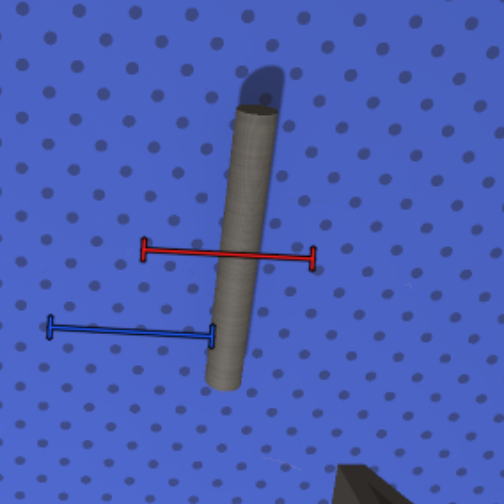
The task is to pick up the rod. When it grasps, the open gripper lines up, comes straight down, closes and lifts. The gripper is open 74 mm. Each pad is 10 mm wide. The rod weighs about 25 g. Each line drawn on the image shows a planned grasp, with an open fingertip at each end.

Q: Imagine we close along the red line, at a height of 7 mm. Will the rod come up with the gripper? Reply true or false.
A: true
